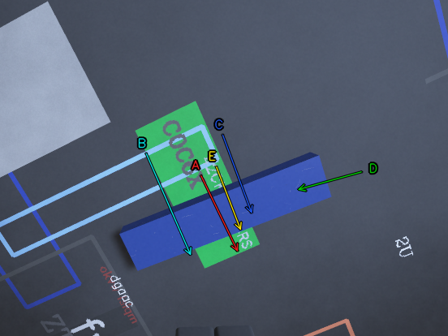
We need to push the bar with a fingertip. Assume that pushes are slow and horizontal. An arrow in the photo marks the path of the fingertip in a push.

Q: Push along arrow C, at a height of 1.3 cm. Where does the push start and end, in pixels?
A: From [222, 134] to [251, 212]

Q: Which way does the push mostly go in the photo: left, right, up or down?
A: down

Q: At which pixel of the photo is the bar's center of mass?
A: [222, 212]

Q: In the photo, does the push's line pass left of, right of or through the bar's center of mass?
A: Right of it

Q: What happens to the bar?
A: It slides, and turns clockwise by about 20° (seen from above).
